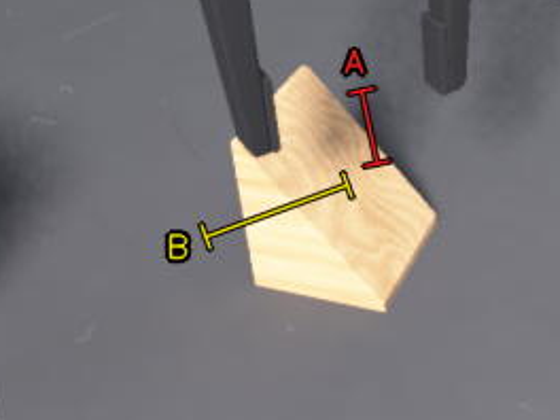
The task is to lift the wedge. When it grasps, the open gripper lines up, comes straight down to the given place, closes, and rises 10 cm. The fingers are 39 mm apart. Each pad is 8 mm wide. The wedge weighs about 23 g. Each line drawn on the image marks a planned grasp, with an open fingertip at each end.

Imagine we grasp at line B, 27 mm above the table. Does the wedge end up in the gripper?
No
